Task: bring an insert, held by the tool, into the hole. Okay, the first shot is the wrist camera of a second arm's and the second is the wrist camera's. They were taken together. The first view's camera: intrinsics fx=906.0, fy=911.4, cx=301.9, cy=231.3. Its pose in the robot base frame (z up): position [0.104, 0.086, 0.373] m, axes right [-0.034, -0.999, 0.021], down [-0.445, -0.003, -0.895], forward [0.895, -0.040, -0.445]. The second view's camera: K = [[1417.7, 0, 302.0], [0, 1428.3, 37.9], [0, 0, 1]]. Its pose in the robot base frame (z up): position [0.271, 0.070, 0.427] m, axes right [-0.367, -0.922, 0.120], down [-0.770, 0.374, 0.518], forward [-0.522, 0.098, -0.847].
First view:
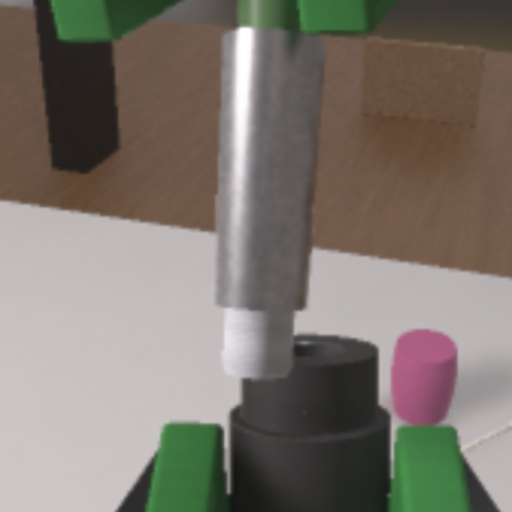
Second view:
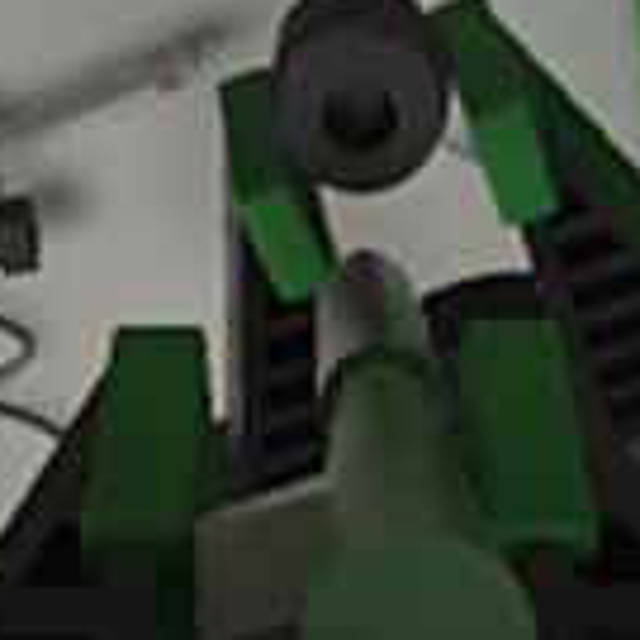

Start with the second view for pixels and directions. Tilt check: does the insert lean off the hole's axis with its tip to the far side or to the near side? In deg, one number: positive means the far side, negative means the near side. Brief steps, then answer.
If it were straight, the insert would be seen about 22° from end-on
It's seen about 17° from end-on
Its rear end leans 22 - 17 = 5° to the near side, so its tip points to the far side
Answer: 5

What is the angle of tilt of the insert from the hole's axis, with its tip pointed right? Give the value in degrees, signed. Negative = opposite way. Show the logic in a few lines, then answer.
Tip at (363, 280)
50 mm back along its center line: (398, 514)
If it were straight, that would be at (381, 572)
The difference has a component of 21.2 px right
At about 15.63 px/mm, that's 21.2 / 15.63 = 1.4 mm
Its rear end leans asin(1.4 / 50) = 2° that way, so its tip points left
Answer: -2

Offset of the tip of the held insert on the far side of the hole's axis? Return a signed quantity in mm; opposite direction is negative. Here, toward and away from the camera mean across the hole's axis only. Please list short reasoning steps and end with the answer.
The second view: tip at (363, 280), hole at (361, 116)
The first view: tip at (256, 373), hole at (310, 348)
Let g be the gap along the axis, d the offset away from the second view's camera, and s the offset to the right in the second view
s ≈ -0.8 mm
In the second view it looks 16.0 mm out along the axis: 0.26 g + 0.97 d + 0.01 s = 16.0
In the first view it looks -2.4 mm out along the axis: 0.98 g - 0.21 d - 0.06 s = -2.4
Solving: g = 1.0 mm, d = 16.2 mm
Answer: 16.2
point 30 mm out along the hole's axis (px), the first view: (312, 83)
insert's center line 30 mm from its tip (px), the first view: (273, 64)
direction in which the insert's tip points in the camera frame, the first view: [-0.05, 1.00, 0.03]
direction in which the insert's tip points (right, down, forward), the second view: [0.00, -0.13, 0.99]
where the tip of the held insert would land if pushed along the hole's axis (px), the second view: (363, 276)
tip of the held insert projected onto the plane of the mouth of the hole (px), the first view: (256, 383)
